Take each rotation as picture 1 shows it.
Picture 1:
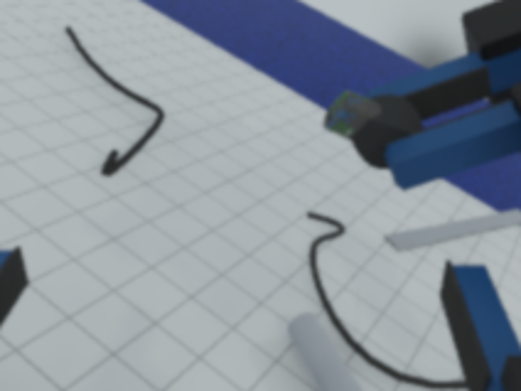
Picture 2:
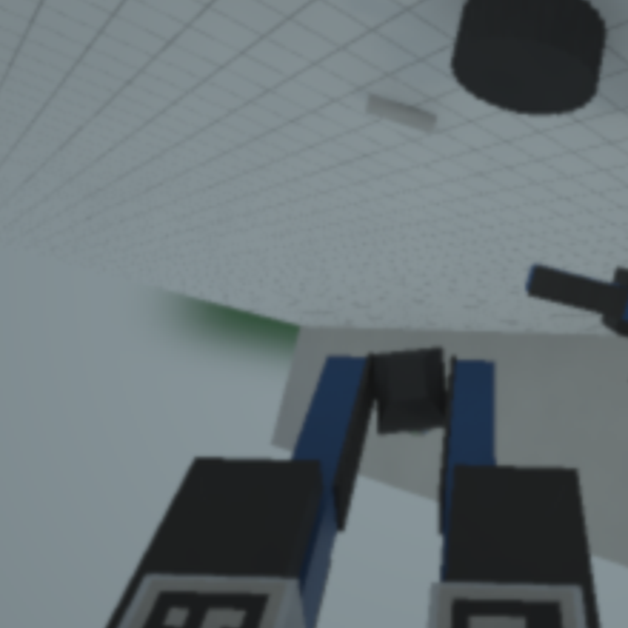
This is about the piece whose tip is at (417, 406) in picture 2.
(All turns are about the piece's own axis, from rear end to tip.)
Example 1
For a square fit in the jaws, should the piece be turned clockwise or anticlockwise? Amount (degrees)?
8.3° anticlockwise
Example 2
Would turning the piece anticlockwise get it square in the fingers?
yes
